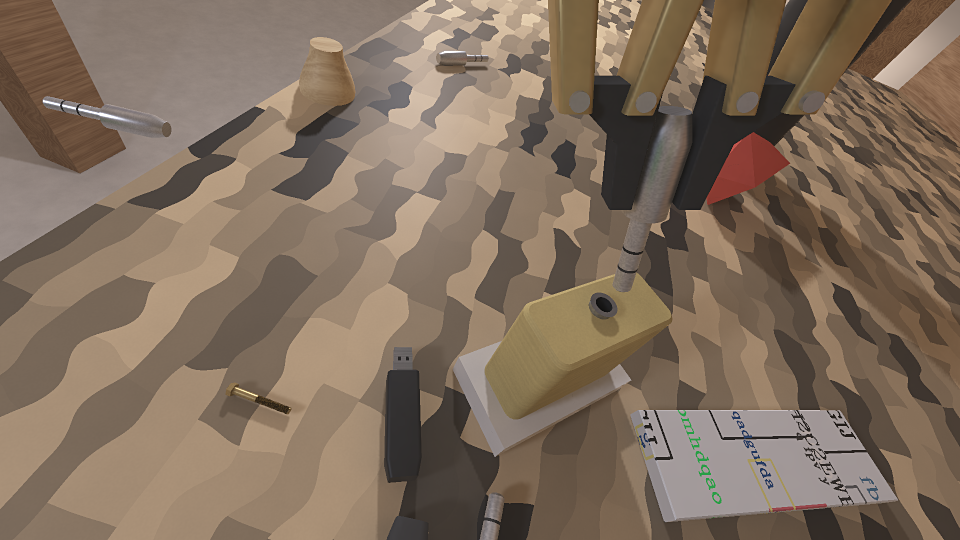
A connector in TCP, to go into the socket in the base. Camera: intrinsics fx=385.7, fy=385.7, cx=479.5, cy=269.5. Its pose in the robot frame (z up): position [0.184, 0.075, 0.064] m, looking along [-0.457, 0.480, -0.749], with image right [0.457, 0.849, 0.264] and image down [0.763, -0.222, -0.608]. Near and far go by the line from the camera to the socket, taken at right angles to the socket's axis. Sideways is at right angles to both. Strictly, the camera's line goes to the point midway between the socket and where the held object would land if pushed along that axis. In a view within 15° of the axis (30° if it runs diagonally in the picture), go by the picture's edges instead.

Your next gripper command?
Swing the connector's upper end 20 deg right, pivoting on its leading end. Move the connector 1 mm away from the camera. Then guide it straight in.
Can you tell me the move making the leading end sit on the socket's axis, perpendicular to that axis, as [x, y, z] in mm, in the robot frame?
[-0.7, 0.6, 0.0]
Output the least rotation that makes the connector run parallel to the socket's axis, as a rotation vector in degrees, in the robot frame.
[-7, 19, 0]
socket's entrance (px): (604, 304)
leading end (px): (621, 288)
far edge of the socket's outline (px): (608, 300)
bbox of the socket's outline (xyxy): [595, 297, 612, 312]
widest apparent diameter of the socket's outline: 19 px
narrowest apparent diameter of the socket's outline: 12 px
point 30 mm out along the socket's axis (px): (652, 253)
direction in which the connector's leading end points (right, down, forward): [0.00, 0.79, 0.61]
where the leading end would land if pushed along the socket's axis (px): (604, 306)
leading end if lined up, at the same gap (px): (621, 286)
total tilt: 20 deg
